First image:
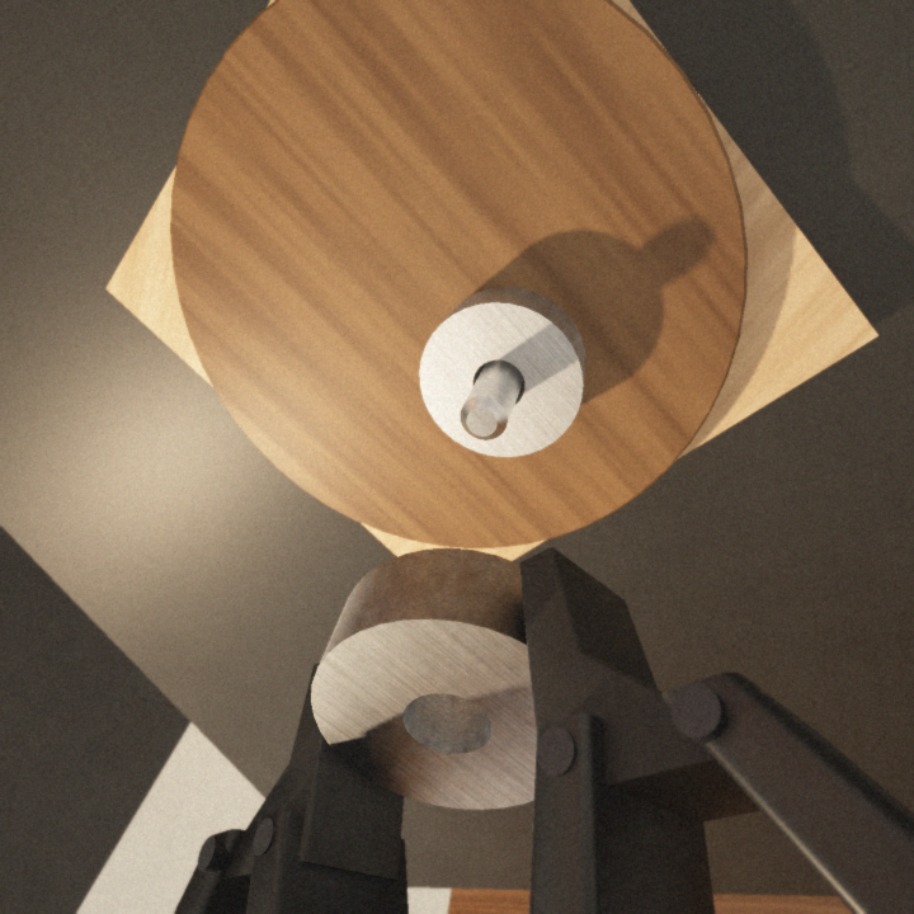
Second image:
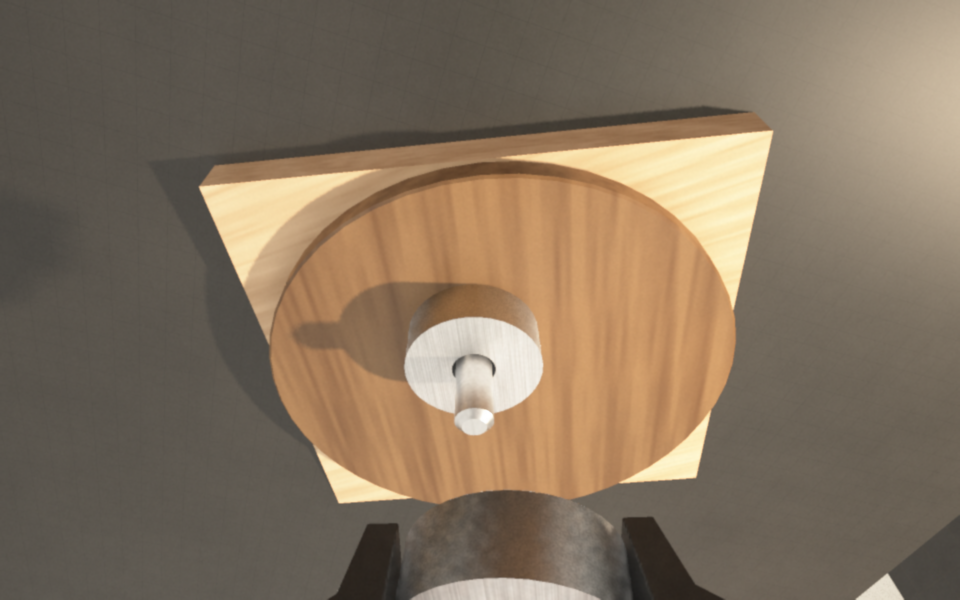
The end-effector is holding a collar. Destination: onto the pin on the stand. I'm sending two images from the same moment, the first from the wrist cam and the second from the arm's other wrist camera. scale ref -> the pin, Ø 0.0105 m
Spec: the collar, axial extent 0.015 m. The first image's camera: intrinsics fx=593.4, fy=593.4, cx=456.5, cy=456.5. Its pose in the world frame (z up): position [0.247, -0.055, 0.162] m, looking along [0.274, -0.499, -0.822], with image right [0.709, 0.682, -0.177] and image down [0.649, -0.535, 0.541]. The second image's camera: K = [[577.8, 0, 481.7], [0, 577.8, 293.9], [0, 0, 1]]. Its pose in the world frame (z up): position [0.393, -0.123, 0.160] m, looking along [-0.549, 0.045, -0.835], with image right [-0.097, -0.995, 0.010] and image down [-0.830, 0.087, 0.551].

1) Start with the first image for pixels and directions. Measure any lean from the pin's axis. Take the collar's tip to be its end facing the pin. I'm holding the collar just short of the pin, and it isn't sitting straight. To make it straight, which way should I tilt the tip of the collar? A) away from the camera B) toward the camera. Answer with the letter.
B

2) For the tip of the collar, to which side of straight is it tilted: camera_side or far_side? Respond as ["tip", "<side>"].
["tip", "far_side"]

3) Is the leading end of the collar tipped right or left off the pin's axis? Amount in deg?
5.0 degrees left

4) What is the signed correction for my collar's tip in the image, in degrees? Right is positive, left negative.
5.0°

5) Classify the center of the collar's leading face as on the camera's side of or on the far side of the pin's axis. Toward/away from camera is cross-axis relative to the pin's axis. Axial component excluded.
far side

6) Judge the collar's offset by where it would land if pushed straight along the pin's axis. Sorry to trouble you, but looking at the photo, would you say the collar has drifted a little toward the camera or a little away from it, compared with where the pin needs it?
away
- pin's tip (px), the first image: (481, 422)
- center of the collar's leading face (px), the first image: (461, 645)
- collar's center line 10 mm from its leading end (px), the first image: (452, 695)
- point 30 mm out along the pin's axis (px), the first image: (446, 499)
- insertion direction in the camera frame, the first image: [0.23, -0.49, 0.84]
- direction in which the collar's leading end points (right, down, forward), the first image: [0.14, -0.48, 0.87]
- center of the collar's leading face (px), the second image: (514, 557)
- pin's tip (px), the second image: (474, 427)
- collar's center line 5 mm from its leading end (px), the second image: (513, 583)
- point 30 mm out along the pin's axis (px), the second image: (475, 535)
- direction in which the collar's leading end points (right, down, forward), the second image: [0.07, -0.58, 0.81]
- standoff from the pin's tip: 44.4 mm
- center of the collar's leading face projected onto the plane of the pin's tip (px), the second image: (503, 379)
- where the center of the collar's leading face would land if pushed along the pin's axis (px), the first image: (506, 497)
